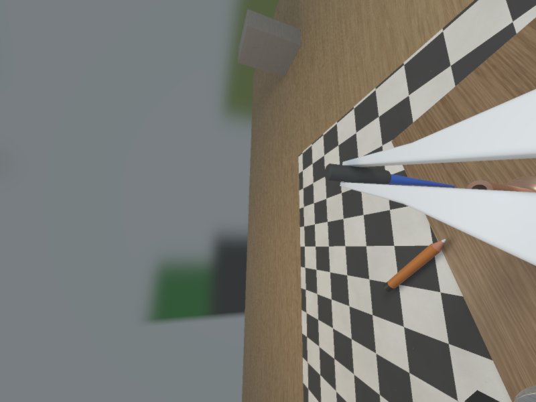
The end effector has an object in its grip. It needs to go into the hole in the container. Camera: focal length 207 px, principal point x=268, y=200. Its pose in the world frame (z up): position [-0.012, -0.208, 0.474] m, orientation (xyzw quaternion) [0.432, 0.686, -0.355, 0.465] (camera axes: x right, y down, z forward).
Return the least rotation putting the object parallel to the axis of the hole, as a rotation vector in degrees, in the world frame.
[-13, -4, 0]
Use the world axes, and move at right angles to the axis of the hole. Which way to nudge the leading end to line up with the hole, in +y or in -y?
+y
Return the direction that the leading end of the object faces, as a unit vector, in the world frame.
[-0.07, 0.22, -0.97]
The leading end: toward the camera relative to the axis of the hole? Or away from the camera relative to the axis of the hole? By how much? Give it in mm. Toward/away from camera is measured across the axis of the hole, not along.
Away, 11.3 mm
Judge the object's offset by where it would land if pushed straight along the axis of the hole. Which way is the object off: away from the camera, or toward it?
away
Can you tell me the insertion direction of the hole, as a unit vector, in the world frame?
[0.00, 0.00, -1.00]
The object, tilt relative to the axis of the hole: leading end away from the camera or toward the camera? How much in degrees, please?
Toward, 13.1 deg
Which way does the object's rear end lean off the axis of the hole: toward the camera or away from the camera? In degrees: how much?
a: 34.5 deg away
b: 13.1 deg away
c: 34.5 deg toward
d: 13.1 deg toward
b
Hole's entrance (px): x=478, y=191
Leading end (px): x=454, y=186
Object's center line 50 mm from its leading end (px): x=380, y=177
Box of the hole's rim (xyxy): [470, 184, 487, 197]
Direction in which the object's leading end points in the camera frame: [0.99, 0.10, 0.09]
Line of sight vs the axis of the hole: 26.9 deg
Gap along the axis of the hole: 3.1 mm
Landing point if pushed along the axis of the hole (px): x=457, y=187
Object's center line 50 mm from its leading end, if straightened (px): x=395, y=177
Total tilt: 13.3 deg
